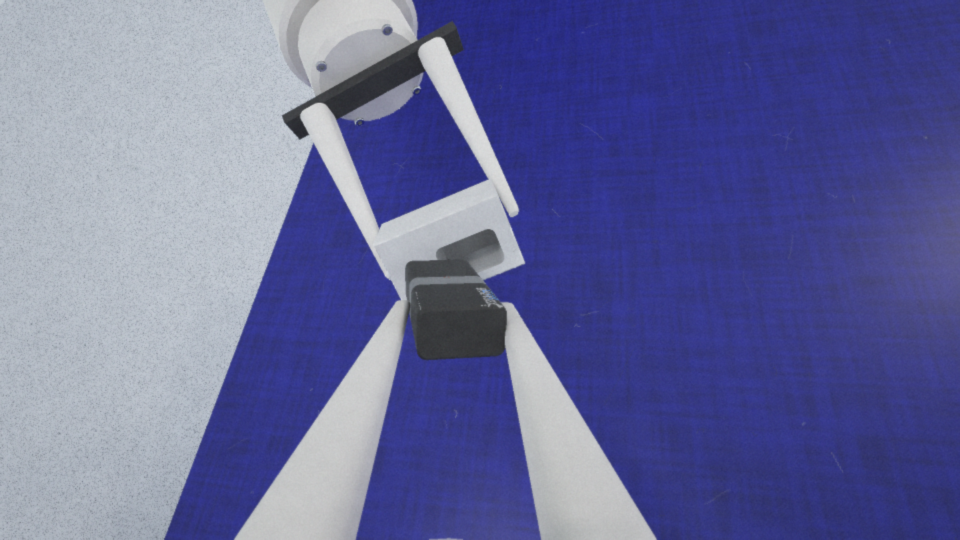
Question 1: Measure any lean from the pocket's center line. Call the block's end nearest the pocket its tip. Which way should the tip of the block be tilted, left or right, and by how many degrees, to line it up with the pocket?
Right, 8 degrees

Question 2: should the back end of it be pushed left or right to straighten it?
left

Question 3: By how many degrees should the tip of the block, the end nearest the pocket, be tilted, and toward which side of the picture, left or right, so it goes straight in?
8° to the right

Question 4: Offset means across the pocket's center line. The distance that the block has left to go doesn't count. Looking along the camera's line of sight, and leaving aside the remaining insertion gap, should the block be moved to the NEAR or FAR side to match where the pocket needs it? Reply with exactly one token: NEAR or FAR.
NEAR

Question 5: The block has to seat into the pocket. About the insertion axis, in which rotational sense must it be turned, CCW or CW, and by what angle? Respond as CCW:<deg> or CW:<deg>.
CCW:24

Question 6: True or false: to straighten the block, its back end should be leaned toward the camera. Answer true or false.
false

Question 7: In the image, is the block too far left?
Yes
